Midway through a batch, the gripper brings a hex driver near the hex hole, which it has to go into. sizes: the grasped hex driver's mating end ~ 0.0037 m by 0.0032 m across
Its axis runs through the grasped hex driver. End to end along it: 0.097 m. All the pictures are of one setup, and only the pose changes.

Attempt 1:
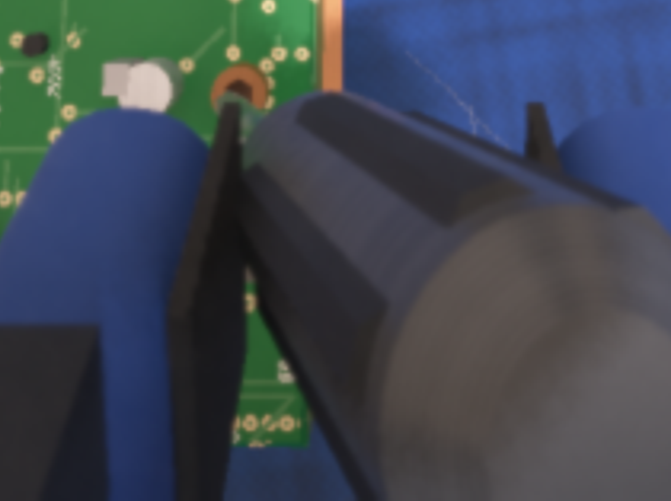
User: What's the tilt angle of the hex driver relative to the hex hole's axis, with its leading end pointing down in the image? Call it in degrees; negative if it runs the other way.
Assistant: 0
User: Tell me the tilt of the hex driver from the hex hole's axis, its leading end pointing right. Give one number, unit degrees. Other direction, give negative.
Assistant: -16
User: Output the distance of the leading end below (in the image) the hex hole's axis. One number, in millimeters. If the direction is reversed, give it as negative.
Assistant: 0
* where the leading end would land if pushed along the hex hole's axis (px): (238, 95)

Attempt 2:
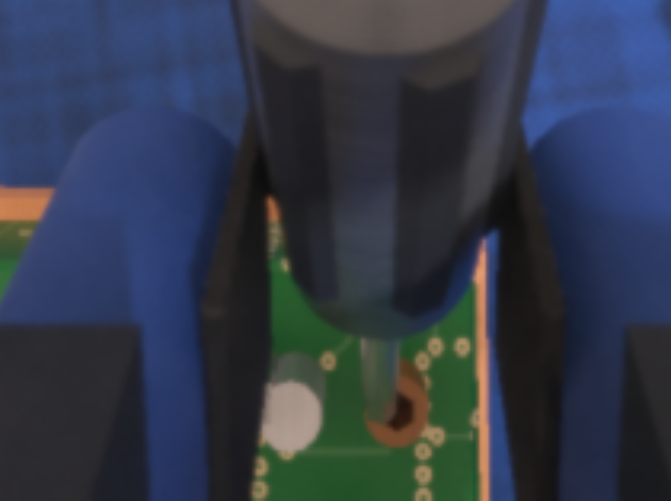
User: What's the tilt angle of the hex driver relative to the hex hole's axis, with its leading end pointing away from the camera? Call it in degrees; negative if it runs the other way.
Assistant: 33
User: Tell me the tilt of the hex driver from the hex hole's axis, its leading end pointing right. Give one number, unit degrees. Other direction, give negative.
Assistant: -1
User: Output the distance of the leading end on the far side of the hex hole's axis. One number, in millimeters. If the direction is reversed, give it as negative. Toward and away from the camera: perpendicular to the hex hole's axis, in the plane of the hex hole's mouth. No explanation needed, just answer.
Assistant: -1
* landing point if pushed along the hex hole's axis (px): (380, 403)

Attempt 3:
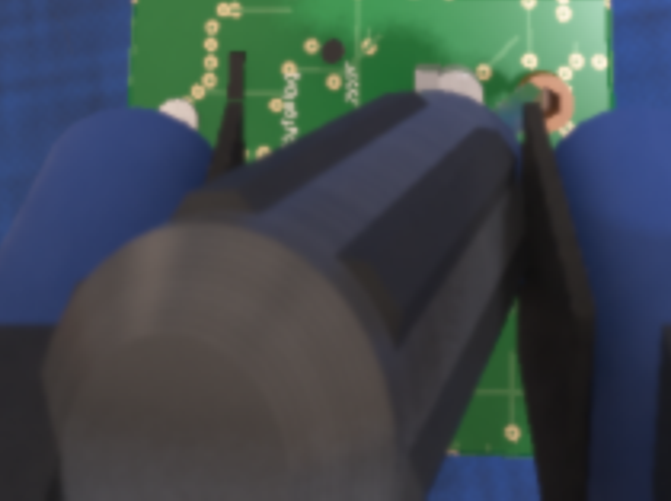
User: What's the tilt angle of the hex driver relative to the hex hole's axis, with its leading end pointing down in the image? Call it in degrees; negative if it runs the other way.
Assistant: 0
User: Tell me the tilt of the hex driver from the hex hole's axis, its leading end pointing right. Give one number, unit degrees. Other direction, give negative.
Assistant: 12
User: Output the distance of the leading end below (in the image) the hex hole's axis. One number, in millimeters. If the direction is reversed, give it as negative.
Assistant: -2
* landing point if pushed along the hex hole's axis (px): (525, 88)

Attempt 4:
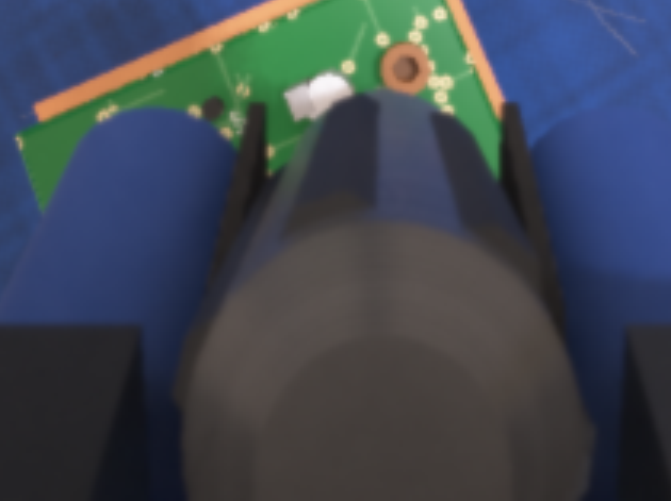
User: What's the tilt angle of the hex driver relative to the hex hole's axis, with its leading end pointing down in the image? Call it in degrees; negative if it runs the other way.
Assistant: 0
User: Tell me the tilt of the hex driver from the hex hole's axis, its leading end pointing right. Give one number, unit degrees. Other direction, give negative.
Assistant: 0
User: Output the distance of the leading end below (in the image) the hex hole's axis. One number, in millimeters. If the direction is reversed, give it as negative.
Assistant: 1
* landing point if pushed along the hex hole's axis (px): (383, 79)

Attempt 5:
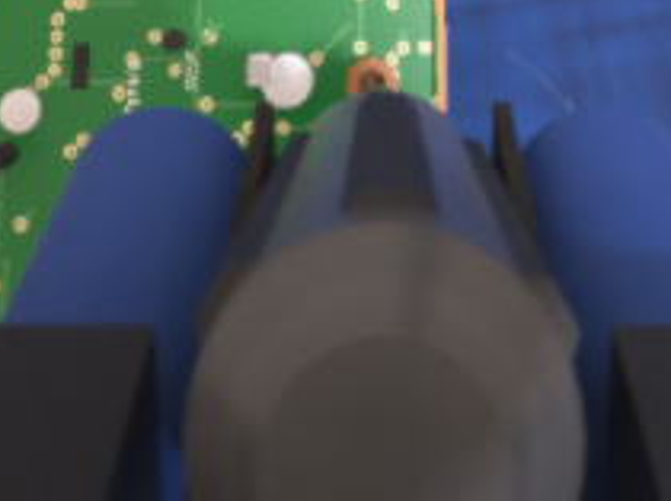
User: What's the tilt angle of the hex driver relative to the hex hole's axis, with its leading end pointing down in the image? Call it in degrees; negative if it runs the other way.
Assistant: -2
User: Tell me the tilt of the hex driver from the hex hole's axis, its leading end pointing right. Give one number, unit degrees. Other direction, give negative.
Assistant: 2
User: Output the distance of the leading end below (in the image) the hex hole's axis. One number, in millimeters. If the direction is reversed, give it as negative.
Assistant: 1
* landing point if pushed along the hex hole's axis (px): (380, 88)

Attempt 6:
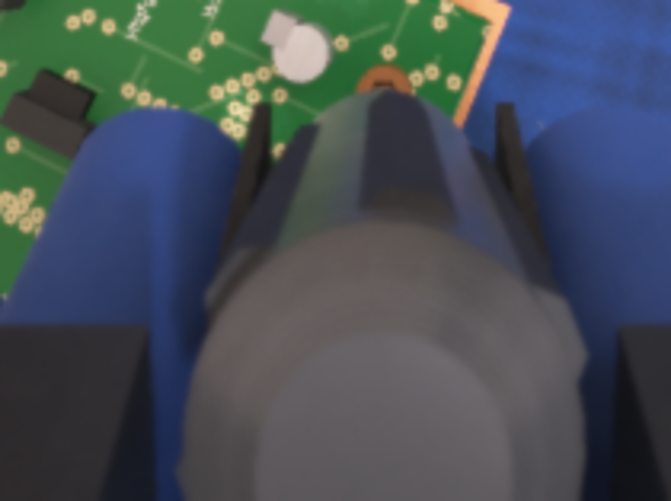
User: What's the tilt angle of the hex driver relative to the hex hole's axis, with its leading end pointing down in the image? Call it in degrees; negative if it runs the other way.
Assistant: -1
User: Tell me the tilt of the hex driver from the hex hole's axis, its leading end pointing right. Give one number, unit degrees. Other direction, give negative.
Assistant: -3
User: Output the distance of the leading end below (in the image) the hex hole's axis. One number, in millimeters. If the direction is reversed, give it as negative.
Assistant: 0
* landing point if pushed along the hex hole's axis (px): (384, 96)

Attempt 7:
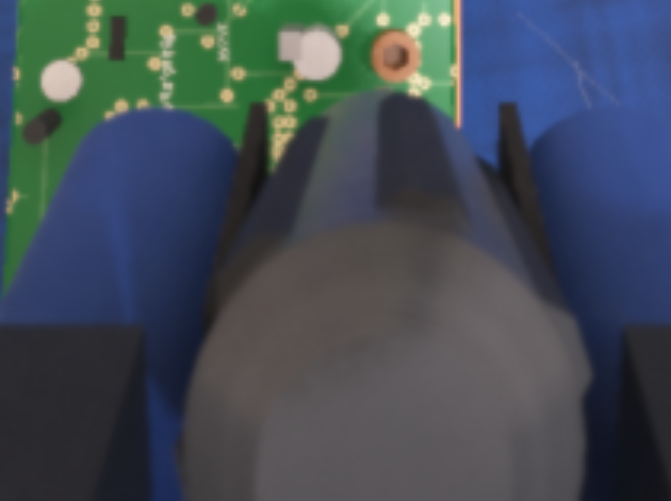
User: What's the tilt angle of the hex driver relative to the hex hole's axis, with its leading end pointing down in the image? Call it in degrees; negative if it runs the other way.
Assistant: 3
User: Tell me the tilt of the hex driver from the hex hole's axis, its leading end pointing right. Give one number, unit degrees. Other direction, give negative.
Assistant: 2
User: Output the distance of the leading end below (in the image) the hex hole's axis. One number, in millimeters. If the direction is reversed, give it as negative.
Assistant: 2
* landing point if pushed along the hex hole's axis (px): (376, 68)

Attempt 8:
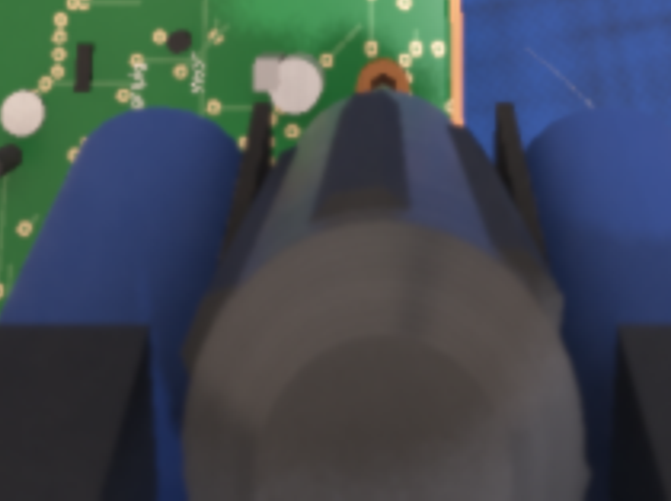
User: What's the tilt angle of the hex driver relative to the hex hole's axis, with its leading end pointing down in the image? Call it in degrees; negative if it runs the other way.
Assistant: 0
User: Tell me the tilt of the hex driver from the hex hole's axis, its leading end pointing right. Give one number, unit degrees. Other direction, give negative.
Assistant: 0
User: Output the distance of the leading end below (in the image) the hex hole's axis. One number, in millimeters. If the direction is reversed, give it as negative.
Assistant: 0
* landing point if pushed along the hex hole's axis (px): (383, 88)
